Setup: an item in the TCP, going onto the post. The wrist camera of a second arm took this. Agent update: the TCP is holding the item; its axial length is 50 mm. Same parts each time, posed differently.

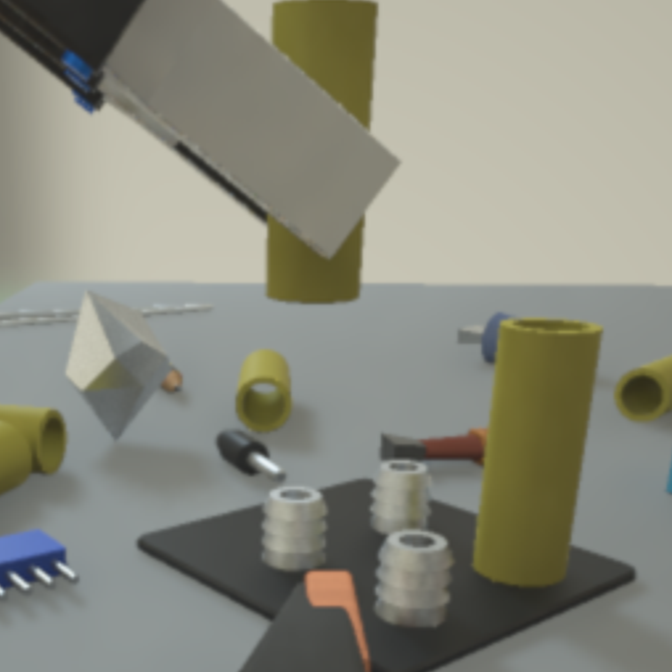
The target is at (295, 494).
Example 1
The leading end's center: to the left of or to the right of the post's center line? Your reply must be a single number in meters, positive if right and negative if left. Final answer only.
0.0019
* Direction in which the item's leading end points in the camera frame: [-0.01, 0.92, 0.40]

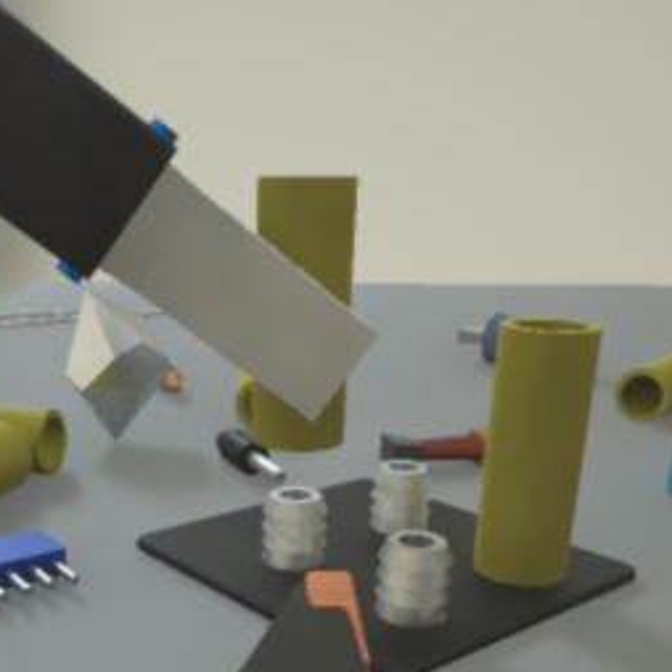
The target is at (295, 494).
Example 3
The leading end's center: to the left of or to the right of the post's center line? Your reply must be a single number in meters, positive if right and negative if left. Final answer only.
0.0001
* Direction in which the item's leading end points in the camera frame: [-0.01, 0.93, 0.37]

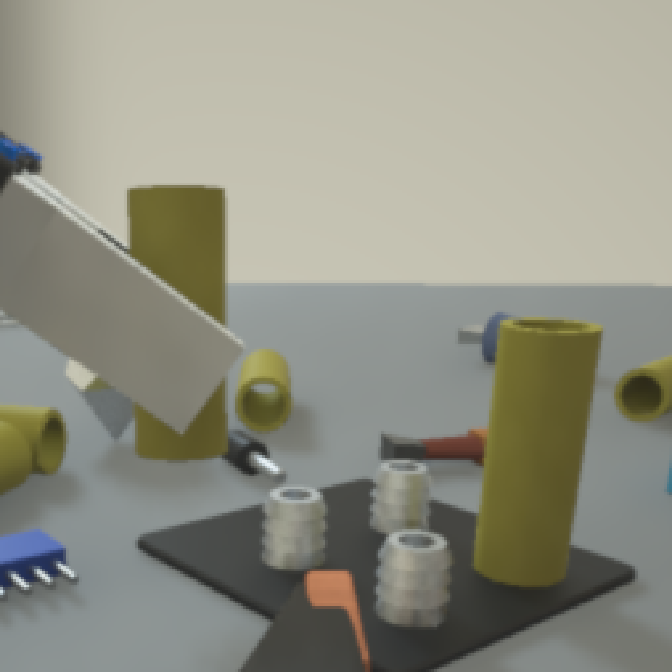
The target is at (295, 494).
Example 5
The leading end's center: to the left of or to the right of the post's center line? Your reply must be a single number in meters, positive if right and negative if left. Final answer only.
-0.0235
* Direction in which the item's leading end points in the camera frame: [0.01, 0.96, 0.27]

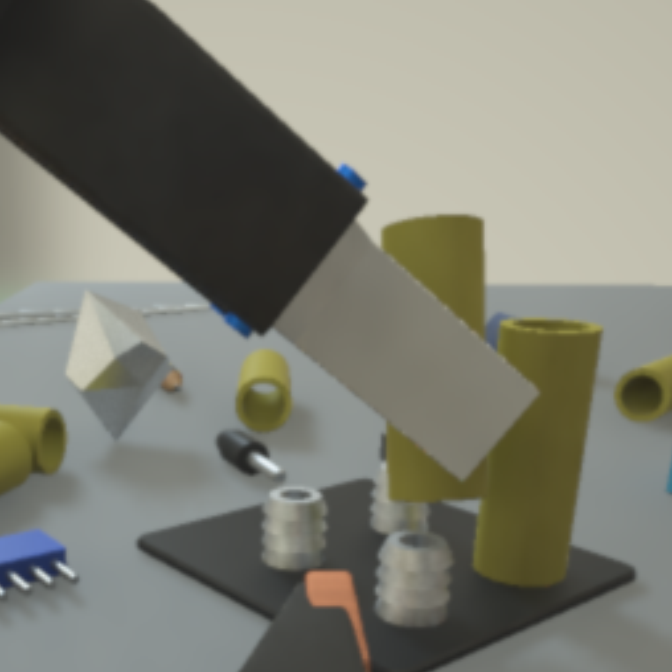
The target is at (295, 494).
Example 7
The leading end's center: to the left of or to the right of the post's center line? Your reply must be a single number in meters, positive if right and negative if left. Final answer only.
0.0278
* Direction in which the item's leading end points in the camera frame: [0.04, 0.99, 0.11]

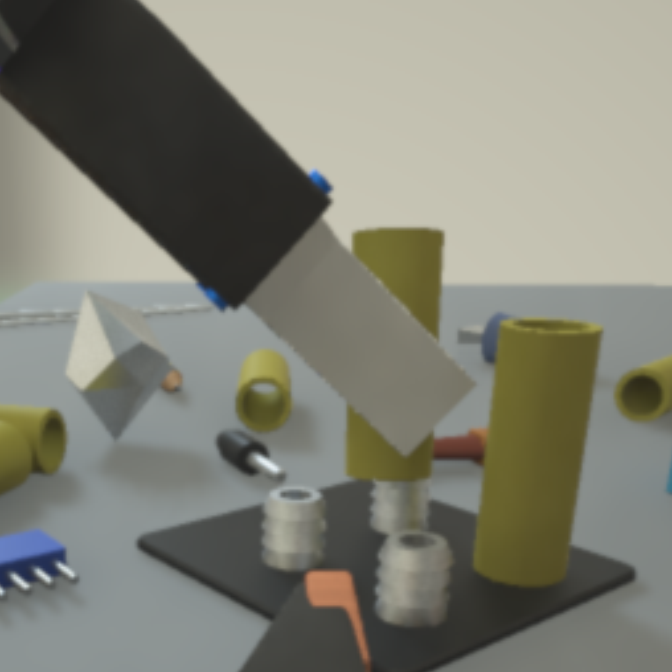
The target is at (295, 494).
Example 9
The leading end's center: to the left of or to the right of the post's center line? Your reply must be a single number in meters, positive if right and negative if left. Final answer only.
0.0191
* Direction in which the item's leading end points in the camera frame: [-0.01, 0.98, 0.21]

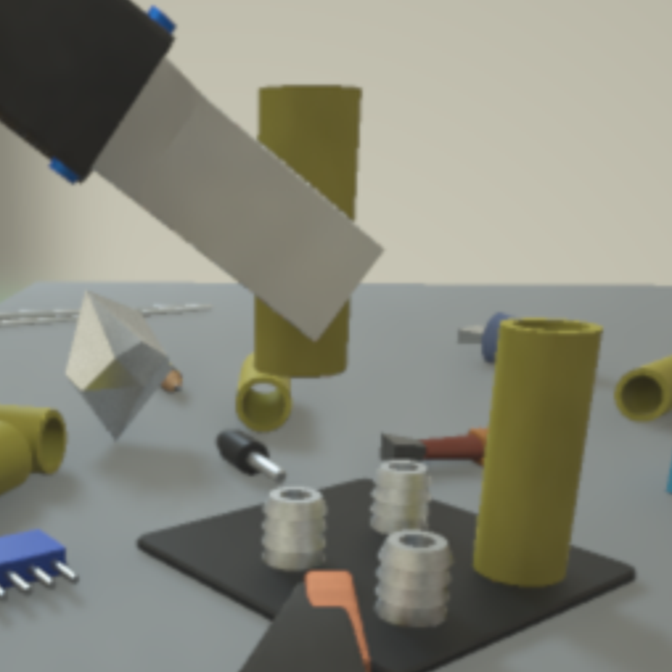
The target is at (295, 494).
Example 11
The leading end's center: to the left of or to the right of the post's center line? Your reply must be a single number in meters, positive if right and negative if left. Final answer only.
0.0000
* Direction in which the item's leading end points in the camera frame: [0.00, 0.93, 0.37]
